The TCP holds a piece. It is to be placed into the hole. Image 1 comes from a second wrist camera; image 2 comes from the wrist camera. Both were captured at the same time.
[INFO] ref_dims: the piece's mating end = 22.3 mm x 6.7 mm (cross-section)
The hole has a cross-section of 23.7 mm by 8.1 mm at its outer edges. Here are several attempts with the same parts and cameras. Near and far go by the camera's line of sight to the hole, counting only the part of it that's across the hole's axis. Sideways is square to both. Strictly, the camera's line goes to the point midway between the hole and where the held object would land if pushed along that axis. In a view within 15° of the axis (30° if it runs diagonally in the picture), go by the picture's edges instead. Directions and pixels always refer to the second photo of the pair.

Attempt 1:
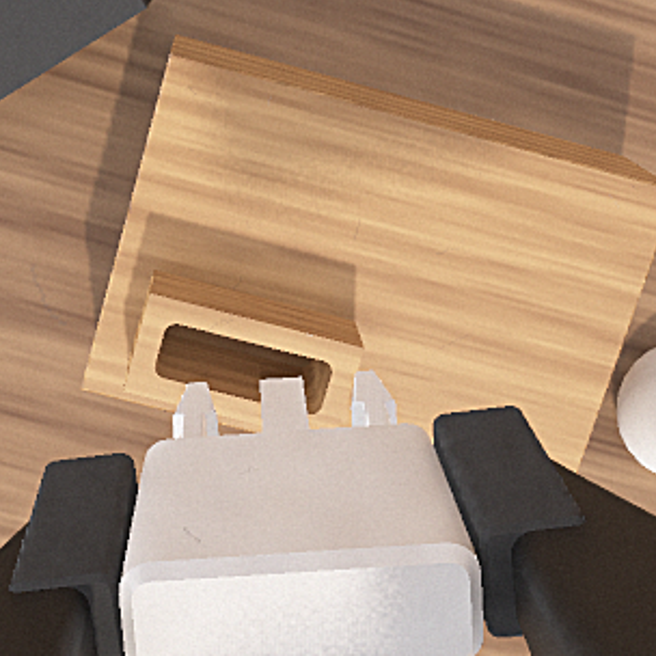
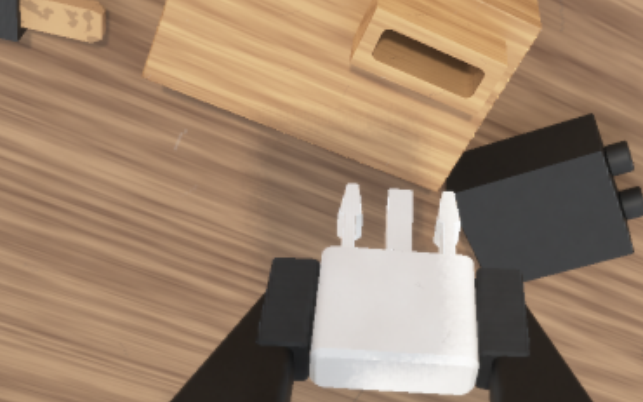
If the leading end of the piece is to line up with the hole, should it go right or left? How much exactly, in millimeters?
5 mm right
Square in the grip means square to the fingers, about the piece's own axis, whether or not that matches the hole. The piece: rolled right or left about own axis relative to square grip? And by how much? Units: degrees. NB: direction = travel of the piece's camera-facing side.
3° right
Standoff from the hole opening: 34 mm

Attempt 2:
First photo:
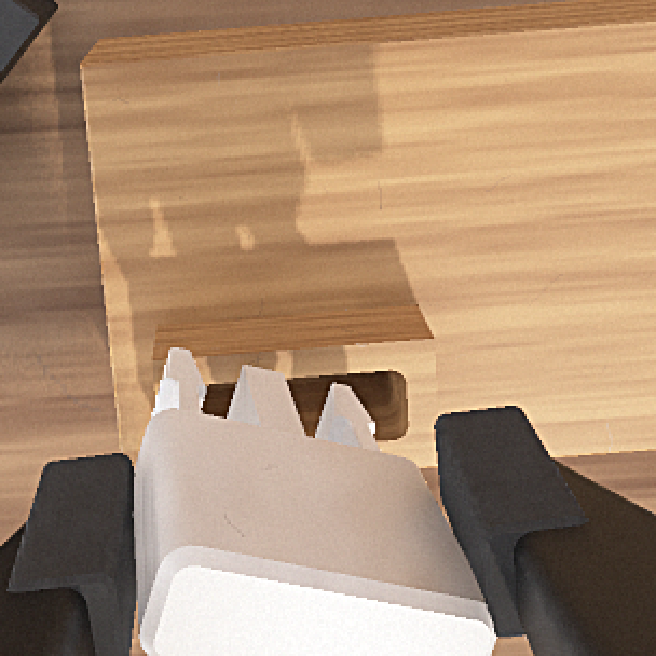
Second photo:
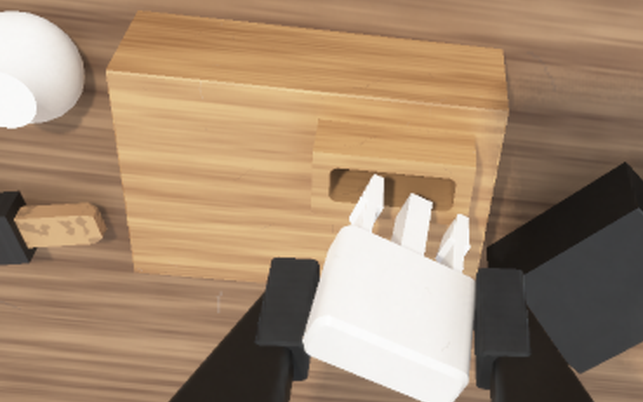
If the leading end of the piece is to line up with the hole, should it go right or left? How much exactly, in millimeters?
4 mm left
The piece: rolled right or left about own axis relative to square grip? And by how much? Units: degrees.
23° right
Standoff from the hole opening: 1 mm

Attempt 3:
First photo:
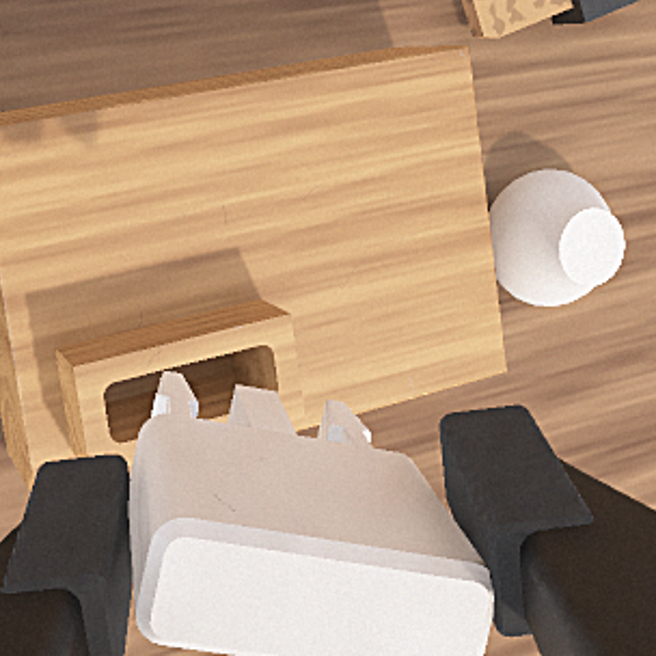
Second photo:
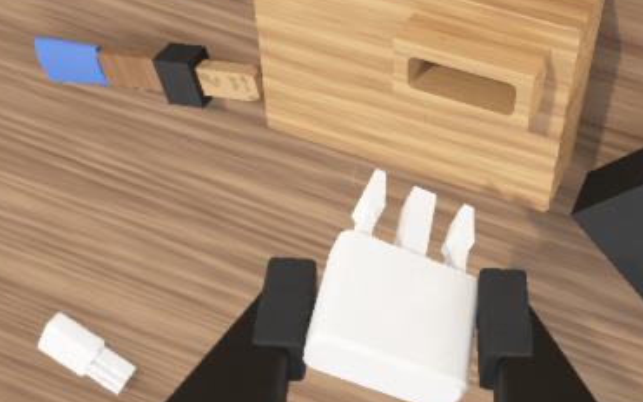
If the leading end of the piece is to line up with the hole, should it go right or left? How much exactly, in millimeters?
5 mm left
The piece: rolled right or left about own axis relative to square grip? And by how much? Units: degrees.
19° right
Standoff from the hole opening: 29 mm
